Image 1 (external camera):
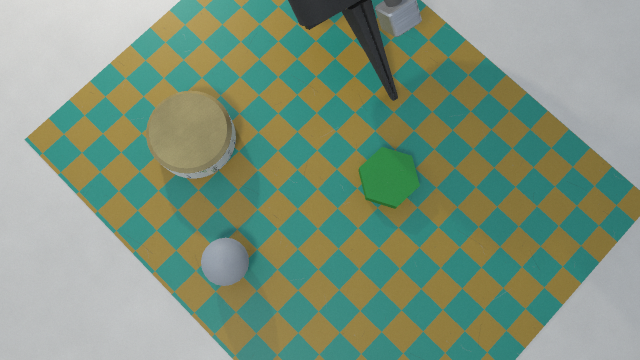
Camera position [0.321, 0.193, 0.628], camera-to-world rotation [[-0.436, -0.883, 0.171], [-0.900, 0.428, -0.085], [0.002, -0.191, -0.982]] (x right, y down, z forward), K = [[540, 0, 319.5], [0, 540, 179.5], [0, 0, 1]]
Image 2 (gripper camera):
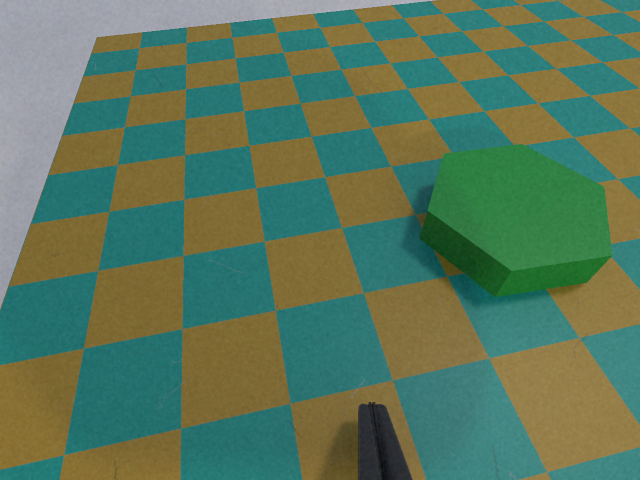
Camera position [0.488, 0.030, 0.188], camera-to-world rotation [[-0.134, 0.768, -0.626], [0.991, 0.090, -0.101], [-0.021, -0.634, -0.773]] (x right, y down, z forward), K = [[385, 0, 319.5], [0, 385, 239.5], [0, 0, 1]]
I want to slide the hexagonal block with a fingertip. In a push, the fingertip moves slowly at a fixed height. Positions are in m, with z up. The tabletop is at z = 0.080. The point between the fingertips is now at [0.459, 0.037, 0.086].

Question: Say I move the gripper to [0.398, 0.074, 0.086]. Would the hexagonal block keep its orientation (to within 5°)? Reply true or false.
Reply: true

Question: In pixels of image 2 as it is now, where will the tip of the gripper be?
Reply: [490, 239]
